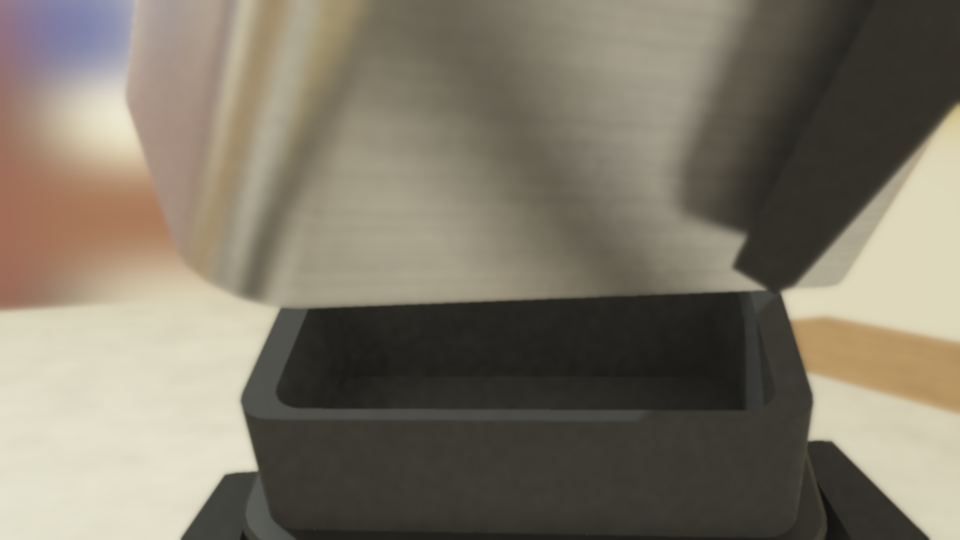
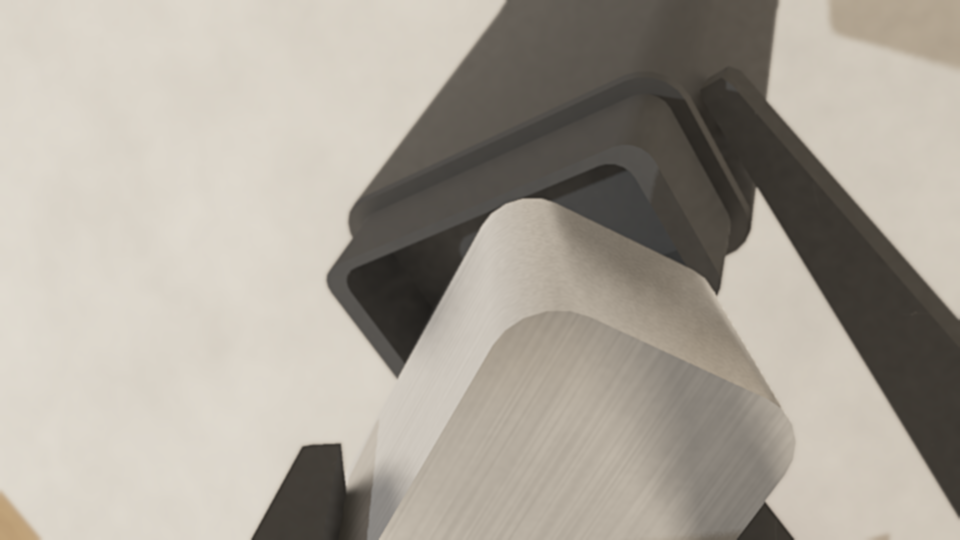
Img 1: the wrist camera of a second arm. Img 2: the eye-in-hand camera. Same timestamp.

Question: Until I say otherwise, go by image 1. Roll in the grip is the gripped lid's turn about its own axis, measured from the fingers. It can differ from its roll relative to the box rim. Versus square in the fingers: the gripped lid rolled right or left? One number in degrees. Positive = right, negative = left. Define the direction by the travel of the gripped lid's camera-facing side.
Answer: -29
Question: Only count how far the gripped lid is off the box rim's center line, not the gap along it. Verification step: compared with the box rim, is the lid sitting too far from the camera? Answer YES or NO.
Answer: NO
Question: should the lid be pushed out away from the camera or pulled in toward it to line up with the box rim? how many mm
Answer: pushed out away from the camera, 9 mm
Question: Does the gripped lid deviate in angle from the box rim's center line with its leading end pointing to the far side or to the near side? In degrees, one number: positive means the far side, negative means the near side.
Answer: 1
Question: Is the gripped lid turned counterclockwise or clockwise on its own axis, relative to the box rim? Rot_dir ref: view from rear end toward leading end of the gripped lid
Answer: counterclockwise
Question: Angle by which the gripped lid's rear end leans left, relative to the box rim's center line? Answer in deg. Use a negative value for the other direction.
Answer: -22
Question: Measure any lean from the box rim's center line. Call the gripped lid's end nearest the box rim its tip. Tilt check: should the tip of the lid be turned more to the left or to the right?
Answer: right
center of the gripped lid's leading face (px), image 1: (515, 184)
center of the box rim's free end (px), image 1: (522, 337)
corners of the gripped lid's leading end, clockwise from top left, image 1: (111, 66), (681, 115), (872, 288), (196, 315)
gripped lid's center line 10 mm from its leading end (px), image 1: (555, 79)
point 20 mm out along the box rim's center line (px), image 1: (513, 168)
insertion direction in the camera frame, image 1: [0.07, 0.84, 0.53]
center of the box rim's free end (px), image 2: (509, 284)
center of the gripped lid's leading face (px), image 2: (503, 435)
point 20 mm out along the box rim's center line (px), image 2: (469, 373)
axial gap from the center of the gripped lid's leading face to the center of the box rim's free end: 23 mm
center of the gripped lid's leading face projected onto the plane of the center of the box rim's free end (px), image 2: (544, 327)
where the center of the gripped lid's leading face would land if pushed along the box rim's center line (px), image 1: (526, 389)
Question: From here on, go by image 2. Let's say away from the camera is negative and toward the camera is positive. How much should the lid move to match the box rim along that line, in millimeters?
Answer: +5 mm
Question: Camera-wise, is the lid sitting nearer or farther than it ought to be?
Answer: farther
